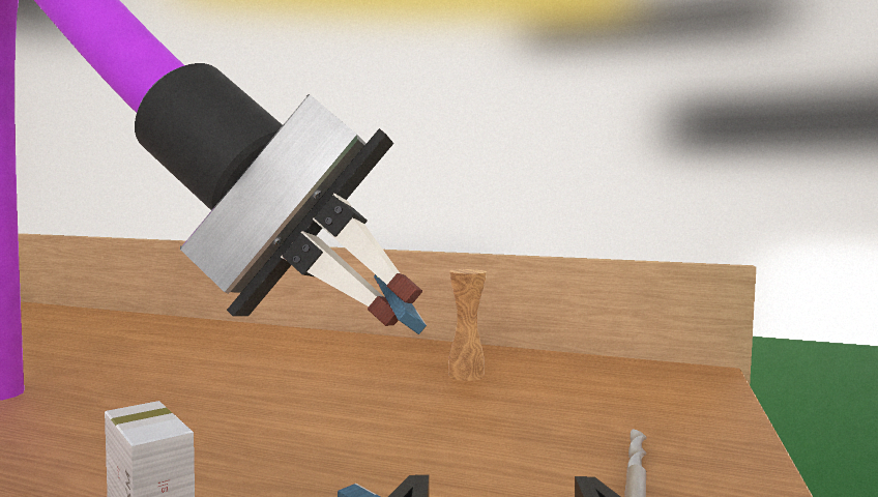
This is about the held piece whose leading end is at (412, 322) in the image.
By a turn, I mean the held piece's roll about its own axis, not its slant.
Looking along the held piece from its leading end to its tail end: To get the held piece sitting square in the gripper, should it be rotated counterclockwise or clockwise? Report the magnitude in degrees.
clockwise, 1°
